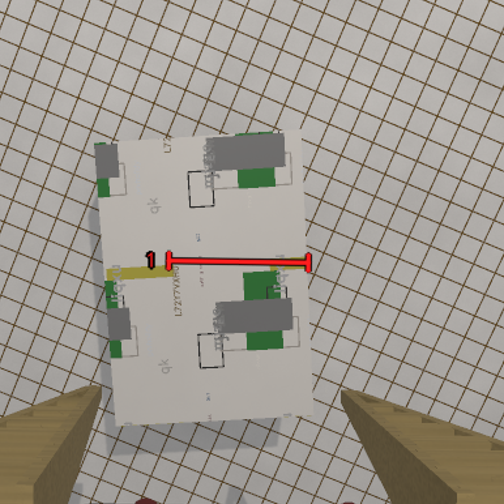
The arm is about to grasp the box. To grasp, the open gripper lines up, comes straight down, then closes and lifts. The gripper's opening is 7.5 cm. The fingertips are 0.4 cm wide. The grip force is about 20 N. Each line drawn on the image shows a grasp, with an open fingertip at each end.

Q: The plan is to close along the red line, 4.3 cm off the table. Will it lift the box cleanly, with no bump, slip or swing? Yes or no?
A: No
